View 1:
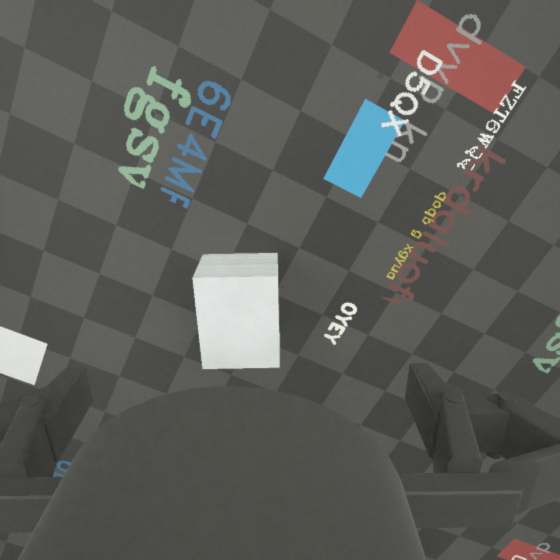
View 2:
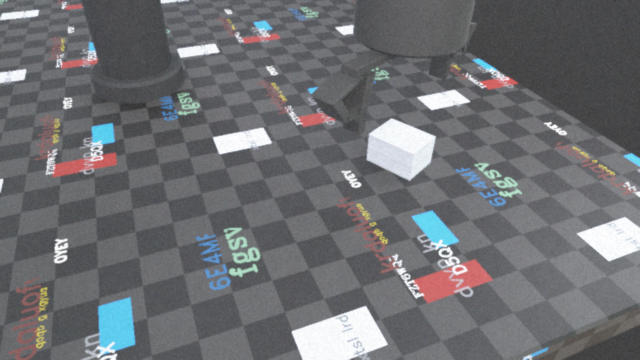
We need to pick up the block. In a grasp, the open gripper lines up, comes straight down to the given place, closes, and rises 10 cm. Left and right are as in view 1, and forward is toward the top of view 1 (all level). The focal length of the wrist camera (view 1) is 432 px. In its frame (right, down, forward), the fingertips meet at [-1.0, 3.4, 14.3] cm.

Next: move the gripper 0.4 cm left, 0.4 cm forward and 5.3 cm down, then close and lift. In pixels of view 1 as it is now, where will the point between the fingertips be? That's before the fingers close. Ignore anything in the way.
[246, 300]

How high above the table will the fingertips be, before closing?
0.5 cm

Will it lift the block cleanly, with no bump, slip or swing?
Yes.

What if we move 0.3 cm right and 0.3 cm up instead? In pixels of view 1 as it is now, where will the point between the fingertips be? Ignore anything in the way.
[258, 387]

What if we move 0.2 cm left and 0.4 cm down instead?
[241, 375]

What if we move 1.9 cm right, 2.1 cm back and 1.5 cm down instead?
[301, 403]

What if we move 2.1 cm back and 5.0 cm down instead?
[256, 351]

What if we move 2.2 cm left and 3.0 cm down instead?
[196, 335]

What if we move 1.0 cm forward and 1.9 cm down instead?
[250, 327]

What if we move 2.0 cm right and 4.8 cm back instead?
[306, 487]
